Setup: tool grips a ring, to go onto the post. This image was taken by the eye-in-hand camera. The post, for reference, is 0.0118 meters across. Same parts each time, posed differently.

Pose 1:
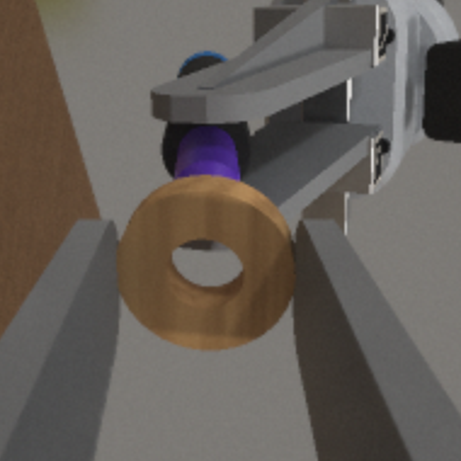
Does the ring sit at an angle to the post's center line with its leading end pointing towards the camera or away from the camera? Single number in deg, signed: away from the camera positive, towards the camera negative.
-5
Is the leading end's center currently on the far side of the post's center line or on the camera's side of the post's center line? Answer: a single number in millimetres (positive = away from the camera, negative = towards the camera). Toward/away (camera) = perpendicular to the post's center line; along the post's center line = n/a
8.5
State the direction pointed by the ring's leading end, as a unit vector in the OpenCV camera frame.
[0.09, -0.38, 0.92]

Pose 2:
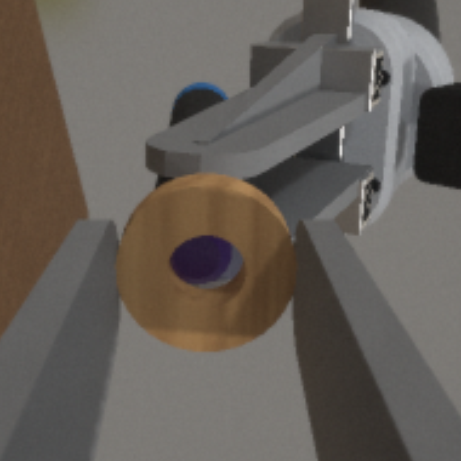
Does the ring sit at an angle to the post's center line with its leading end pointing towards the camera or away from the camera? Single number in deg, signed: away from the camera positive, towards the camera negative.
0
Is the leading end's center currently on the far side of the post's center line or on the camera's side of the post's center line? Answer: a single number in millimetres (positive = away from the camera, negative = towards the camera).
-1.1
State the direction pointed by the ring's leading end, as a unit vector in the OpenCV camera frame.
[-0.01, -0.31, 0.95]

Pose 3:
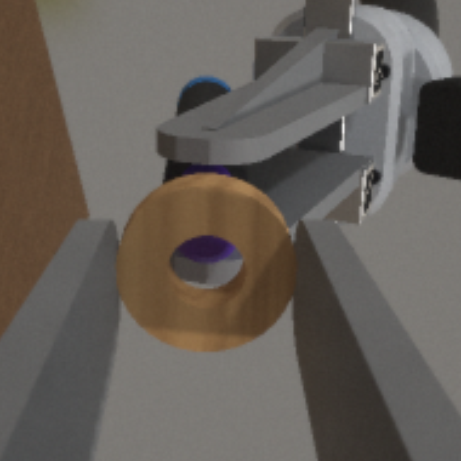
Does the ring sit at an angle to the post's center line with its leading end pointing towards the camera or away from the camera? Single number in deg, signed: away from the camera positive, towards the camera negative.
0
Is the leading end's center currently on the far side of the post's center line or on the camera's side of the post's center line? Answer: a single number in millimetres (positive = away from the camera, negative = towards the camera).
0.0
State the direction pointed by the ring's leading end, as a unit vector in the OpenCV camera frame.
[-0.01, -0.31, 0.95]

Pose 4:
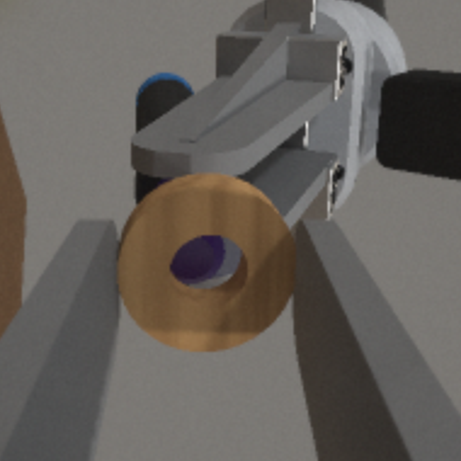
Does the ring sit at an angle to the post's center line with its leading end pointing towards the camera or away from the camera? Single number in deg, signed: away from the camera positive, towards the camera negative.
2
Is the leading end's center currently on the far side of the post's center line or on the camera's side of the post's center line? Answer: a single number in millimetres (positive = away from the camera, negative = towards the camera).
-0.6
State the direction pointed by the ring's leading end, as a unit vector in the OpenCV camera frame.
[-0.12, -0.29, 0.95]

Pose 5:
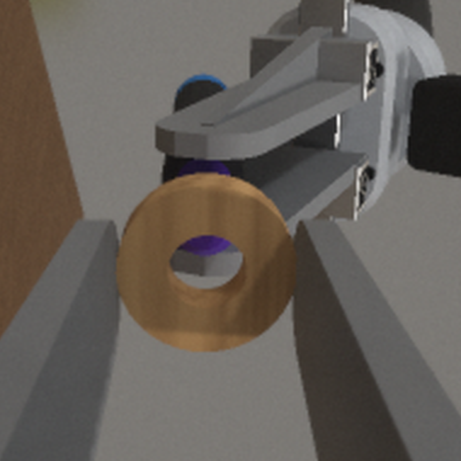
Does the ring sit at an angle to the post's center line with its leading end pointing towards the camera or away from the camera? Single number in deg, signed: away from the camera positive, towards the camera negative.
0
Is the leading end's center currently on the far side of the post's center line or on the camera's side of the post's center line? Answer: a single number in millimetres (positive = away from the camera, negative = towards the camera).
0.2
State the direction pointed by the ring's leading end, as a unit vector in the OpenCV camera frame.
[-0.04, -0.30, 0.95]

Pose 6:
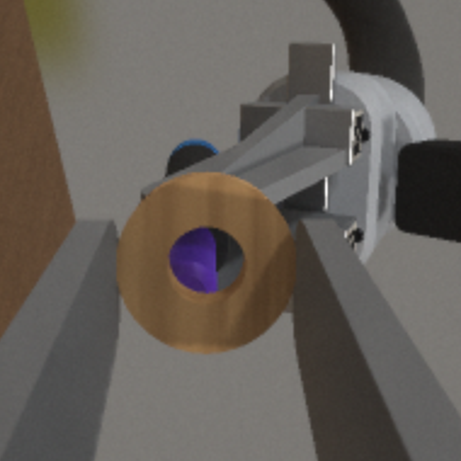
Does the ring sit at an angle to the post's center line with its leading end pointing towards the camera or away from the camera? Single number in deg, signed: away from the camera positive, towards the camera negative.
7
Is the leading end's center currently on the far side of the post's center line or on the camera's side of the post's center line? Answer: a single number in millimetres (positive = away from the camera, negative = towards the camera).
-11.6
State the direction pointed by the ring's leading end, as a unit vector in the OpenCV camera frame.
[-0.01, -0.11, 0.99]

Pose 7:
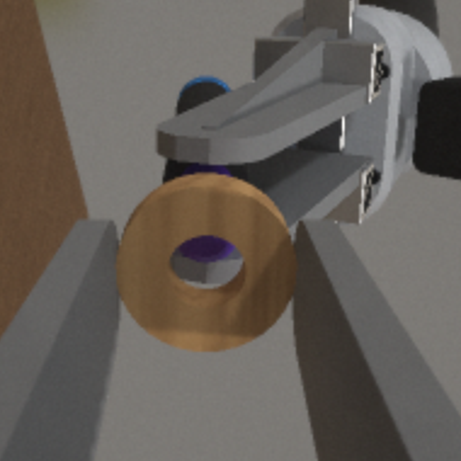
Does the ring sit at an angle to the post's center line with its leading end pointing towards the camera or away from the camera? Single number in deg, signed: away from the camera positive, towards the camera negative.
0
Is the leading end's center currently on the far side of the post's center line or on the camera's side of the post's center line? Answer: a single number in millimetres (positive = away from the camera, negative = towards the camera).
0.2
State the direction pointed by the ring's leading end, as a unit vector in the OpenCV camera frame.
[-0.01, -0.31, 0.95]

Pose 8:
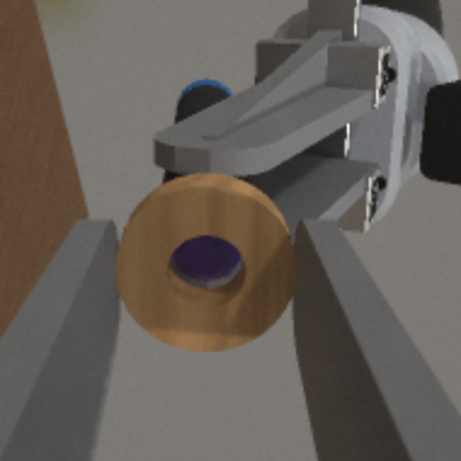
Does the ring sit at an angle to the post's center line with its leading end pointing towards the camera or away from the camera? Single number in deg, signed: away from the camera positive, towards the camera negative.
0
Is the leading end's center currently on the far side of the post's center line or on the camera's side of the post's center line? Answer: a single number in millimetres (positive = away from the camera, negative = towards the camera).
0.1
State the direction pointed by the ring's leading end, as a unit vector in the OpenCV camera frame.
[-0.01, -0.31, 0.95]
